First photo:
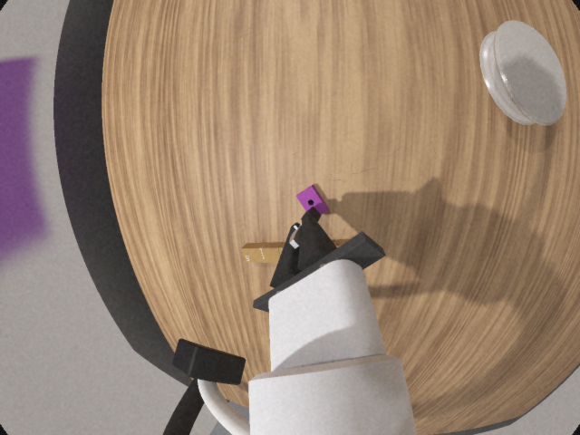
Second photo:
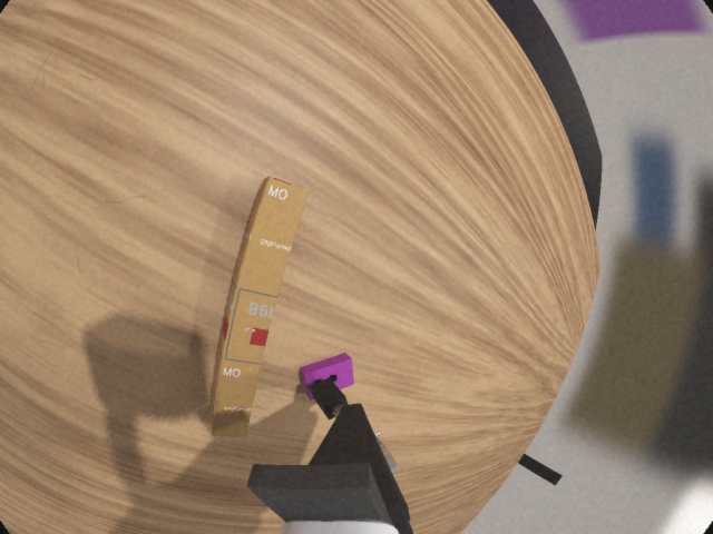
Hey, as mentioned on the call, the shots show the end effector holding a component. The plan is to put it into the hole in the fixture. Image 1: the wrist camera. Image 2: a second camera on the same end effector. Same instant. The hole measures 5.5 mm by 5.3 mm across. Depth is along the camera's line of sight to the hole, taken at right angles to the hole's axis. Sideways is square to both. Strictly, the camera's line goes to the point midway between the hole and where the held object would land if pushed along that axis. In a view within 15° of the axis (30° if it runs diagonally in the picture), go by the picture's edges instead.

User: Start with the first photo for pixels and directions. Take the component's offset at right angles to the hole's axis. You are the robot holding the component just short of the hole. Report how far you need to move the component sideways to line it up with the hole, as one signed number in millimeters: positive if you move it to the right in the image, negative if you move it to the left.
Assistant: -3.9 mm
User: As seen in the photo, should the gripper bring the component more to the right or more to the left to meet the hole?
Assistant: It should bring it more to the left.
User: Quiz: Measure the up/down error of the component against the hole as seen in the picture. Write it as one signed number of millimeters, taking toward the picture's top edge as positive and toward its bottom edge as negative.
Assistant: -7.6 mm
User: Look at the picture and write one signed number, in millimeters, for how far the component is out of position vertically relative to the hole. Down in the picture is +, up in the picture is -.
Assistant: +7.6 mm
